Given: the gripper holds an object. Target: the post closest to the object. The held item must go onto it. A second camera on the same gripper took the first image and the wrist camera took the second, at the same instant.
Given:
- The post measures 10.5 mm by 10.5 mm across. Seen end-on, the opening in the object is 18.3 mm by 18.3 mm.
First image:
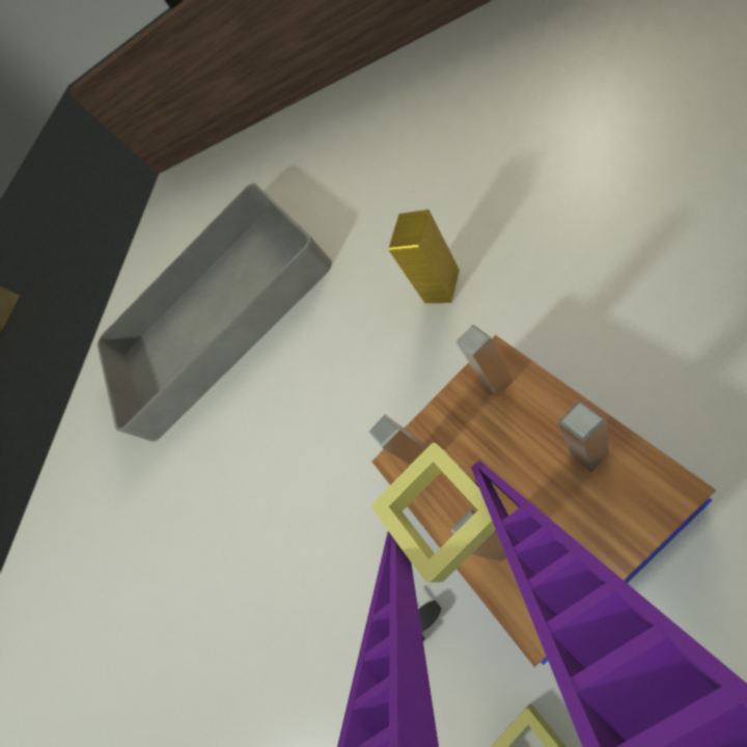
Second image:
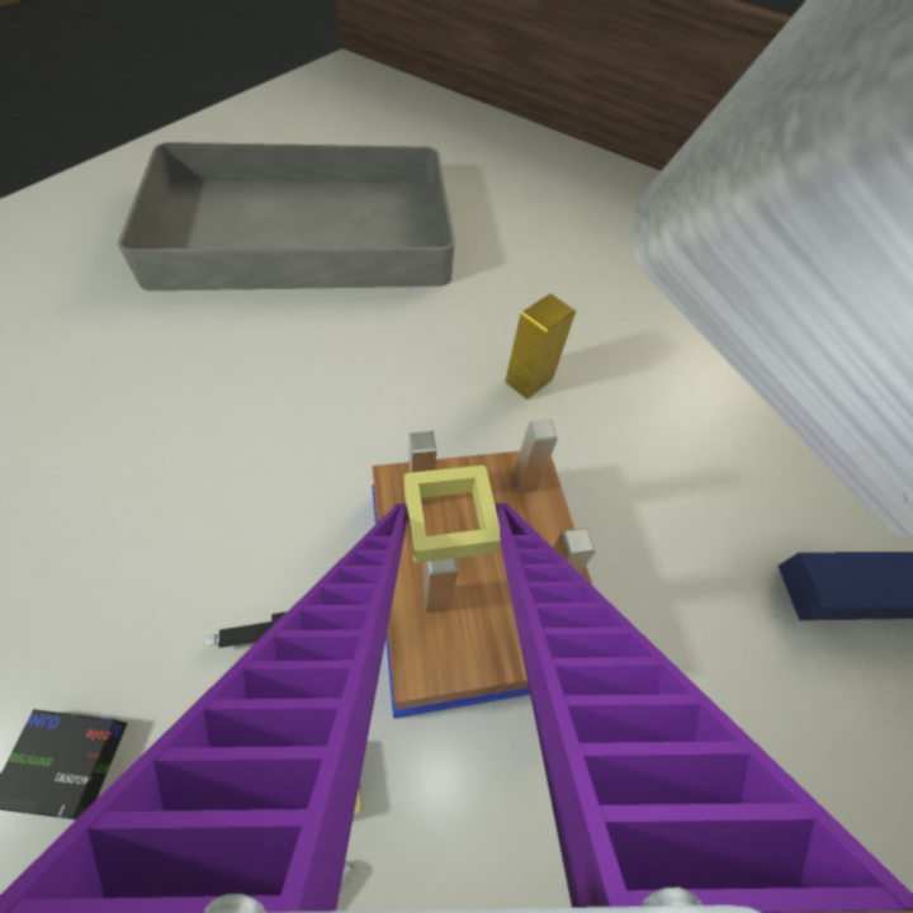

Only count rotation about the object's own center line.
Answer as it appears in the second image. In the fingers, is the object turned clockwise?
no
